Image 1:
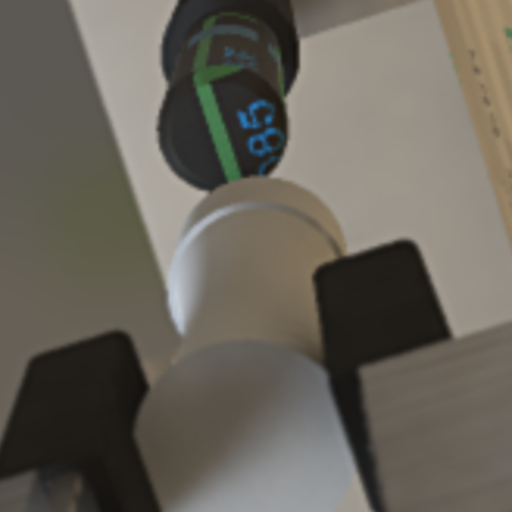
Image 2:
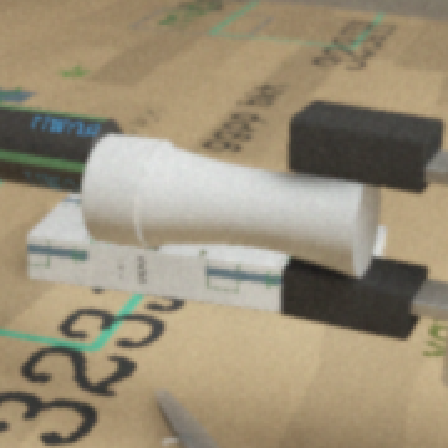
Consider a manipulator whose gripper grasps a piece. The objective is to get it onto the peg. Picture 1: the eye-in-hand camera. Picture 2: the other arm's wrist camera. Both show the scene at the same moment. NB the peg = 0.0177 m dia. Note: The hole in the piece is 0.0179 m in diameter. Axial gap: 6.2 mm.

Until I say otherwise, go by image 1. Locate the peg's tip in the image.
(222, 133)
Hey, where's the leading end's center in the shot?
(261, 259)
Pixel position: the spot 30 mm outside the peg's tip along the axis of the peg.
(216, 189)
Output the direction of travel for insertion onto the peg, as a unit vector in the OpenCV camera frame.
[-0.01, -0.16, 0.99]
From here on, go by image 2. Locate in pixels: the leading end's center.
(105, 188)
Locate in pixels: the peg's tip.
(114, 159)
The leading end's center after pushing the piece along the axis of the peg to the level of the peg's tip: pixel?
(79, 184)
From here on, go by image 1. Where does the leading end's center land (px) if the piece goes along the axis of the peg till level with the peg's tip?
(261, 245)
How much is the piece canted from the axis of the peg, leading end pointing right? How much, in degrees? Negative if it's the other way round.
2
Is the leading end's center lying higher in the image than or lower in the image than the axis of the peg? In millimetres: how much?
15 mm lower
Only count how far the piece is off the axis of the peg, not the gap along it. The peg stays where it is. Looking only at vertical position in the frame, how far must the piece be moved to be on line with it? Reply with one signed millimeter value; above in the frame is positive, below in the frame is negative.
+15 mm
